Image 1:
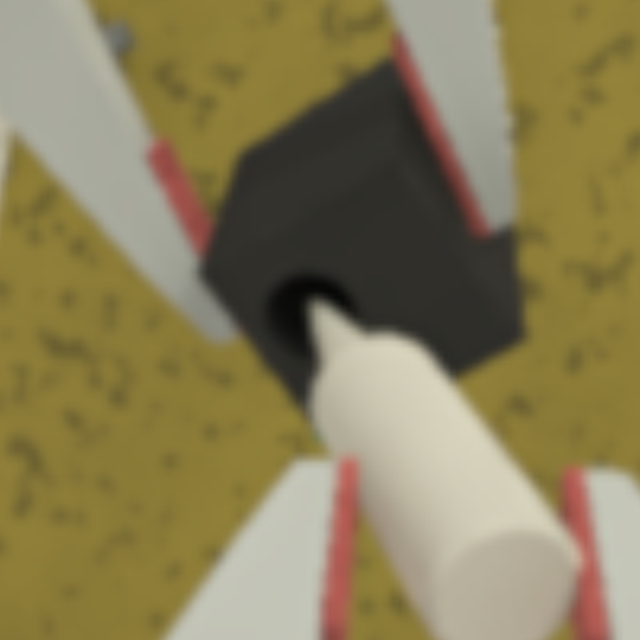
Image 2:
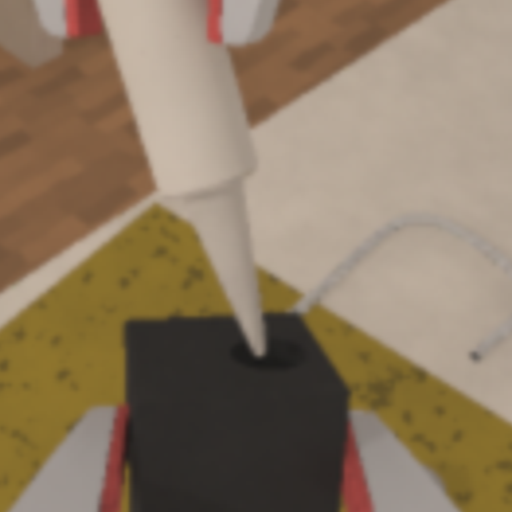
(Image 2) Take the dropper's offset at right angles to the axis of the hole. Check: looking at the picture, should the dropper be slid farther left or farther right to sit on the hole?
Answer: Farther right
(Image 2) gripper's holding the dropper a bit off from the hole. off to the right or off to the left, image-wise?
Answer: to the left
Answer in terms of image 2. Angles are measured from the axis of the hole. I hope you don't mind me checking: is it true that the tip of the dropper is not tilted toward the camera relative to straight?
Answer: No
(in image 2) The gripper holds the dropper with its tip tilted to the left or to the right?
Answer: The tip is tilted to the right.
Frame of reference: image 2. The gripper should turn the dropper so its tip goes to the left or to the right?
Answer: So the tip goes to the left.
